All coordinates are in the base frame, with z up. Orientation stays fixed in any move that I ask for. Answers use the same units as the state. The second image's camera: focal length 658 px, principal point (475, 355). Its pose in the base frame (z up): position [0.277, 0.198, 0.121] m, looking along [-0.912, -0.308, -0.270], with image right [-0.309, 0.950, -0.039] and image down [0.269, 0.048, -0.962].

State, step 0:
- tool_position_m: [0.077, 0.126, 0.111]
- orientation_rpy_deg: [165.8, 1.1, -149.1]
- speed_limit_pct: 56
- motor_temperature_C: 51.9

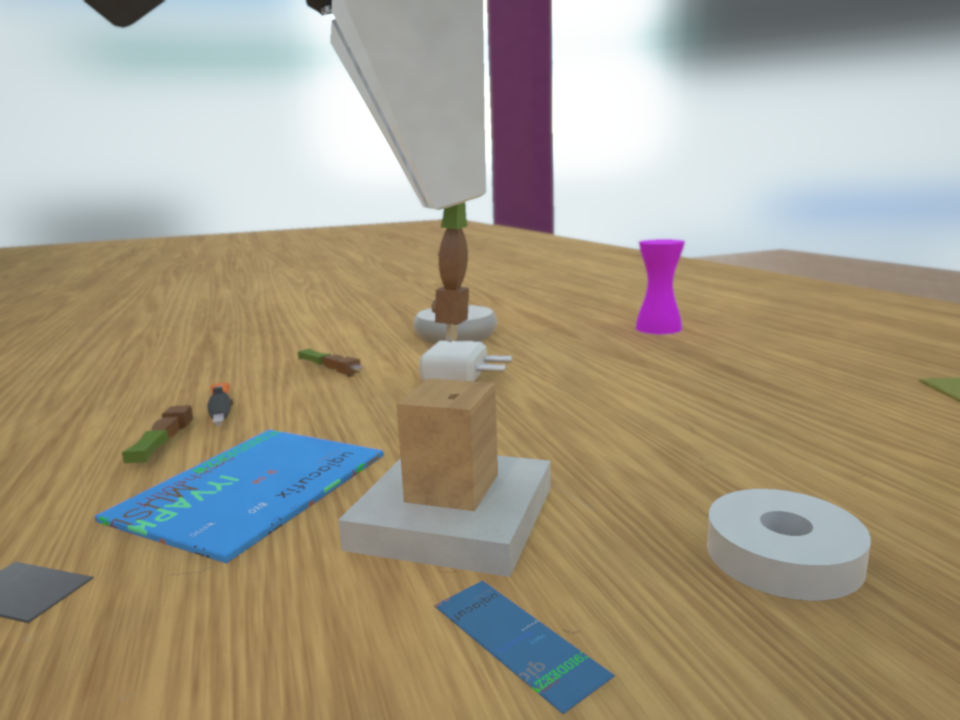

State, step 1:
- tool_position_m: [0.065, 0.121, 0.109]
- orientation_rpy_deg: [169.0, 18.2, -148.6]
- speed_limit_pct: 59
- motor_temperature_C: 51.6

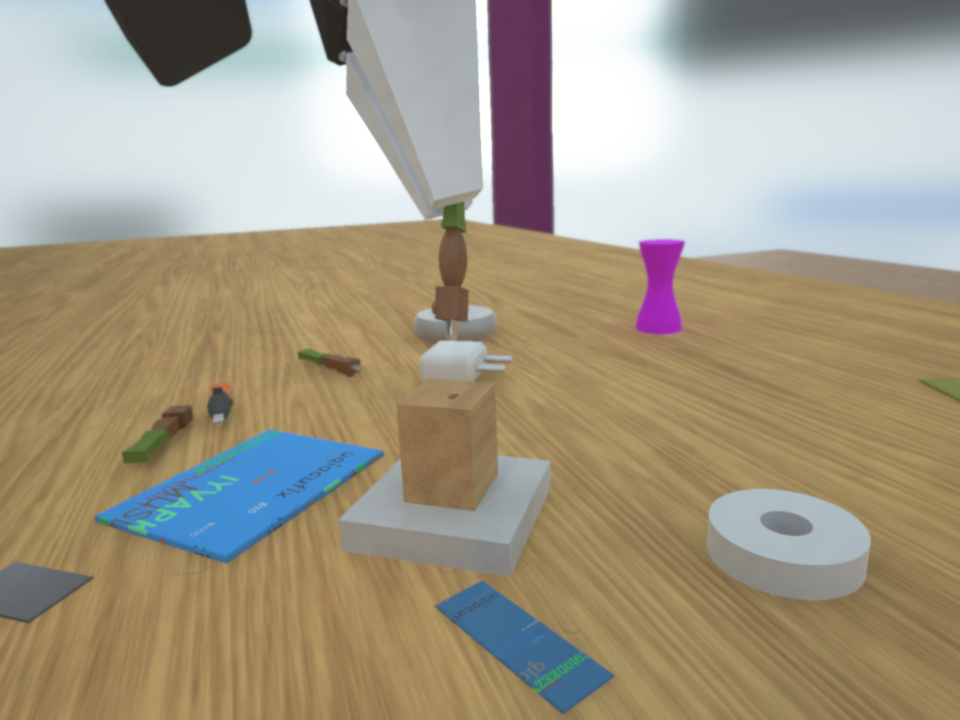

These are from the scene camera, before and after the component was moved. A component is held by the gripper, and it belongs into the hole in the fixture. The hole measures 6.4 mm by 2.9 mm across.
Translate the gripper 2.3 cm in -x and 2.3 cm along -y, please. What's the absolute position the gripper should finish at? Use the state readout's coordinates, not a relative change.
[0.042, 0.098, 0.109]

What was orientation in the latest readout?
[169.0, 18.2, -148.6]

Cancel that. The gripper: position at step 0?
[0.077, 0.126, 0.111]
